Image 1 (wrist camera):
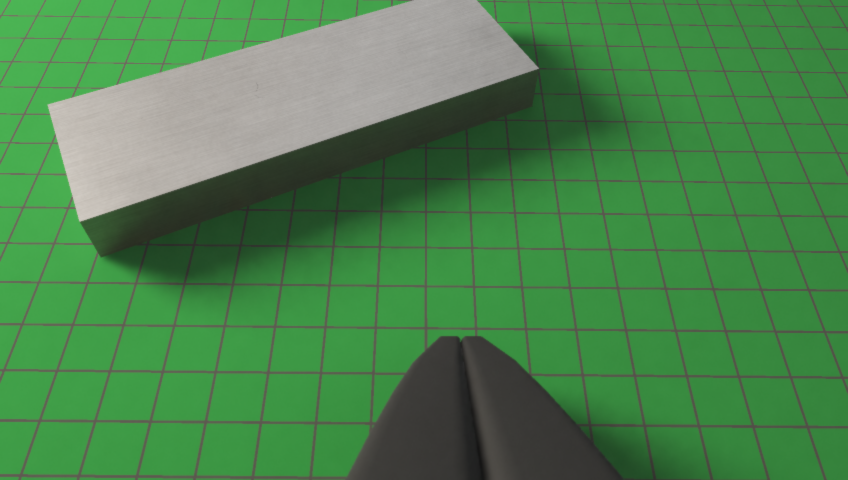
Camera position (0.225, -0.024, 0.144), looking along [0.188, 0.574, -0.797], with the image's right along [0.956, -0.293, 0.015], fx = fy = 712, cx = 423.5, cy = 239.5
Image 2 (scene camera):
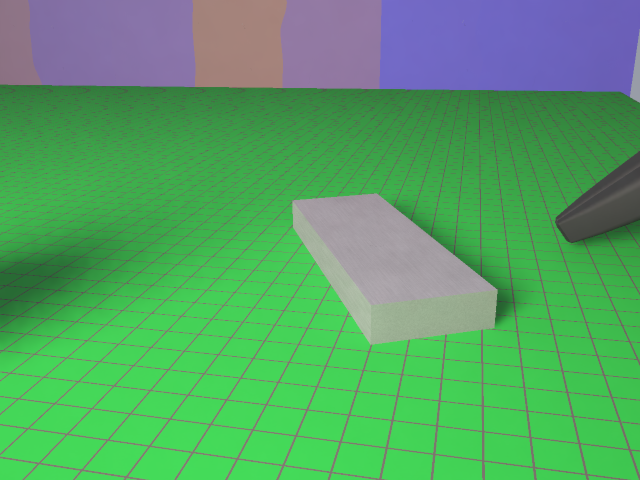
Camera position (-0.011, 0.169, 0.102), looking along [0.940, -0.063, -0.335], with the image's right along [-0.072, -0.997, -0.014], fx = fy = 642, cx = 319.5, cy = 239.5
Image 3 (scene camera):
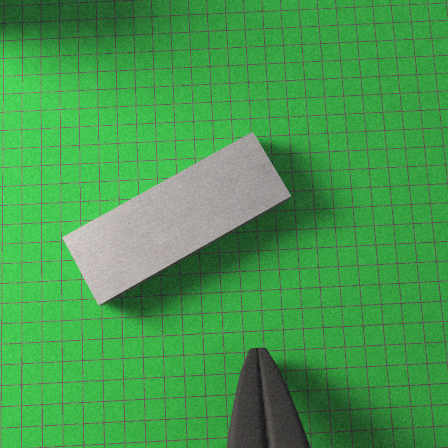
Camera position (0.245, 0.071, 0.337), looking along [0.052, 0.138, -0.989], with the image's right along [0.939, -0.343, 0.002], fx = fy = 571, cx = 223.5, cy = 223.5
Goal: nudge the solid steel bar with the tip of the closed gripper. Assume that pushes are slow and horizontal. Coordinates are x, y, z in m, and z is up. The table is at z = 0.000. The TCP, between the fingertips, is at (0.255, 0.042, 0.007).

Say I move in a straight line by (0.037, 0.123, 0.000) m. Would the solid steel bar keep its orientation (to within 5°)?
No

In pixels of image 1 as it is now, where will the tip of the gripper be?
(445, 1)

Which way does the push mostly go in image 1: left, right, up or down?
up

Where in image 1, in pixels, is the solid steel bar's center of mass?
(303, 105)

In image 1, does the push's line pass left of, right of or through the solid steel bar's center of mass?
Right of it

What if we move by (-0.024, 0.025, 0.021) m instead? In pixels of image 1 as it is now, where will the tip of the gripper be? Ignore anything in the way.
(317, 236)

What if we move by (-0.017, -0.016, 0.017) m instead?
(405, 415)

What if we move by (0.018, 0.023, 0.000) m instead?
(498, 254)

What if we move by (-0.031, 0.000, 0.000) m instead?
(317, 396)
